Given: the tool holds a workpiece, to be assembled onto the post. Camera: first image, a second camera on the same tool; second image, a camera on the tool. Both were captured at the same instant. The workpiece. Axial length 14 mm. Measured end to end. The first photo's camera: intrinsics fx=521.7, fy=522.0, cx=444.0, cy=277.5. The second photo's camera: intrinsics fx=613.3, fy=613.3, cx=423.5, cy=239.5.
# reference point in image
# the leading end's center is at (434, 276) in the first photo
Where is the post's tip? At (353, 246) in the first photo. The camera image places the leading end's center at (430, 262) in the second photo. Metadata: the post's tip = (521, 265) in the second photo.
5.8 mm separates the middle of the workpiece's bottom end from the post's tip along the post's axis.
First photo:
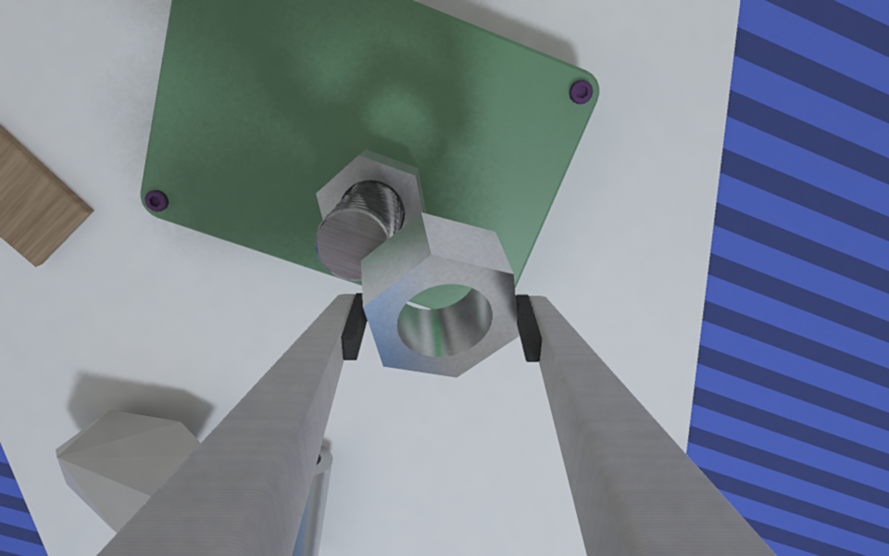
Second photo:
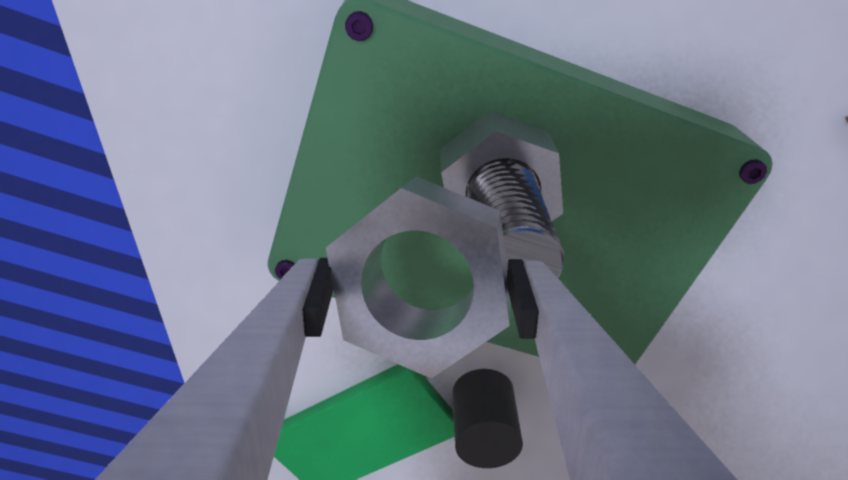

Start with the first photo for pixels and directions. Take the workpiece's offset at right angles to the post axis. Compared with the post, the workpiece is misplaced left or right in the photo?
Right
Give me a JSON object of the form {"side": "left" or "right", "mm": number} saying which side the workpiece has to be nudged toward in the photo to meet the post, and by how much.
{"side": "left", "mm": 17.2}
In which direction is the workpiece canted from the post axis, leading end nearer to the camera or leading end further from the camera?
Nearer
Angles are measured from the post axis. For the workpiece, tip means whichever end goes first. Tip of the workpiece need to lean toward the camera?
No
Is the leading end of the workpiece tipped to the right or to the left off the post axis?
Left
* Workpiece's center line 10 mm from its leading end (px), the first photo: (442, 309)
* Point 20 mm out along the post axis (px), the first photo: (333, 280)
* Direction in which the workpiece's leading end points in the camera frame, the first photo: [-0.15, -0.60, 0.79]
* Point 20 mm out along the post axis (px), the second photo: (539, 336)
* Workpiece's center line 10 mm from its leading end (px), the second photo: (420, 279)
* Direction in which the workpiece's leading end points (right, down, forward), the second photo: [0.15, -0.23, 0.96]
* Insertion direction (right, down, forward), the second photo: [0.00, -0.51, 0.86]
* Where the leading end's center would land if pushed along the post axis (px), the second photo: (429, 244)
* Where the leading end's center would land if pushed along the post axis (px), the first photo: (435, 266)
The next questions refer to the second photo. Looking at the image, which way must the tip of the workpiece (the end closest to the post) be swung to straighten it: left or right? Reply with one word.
left
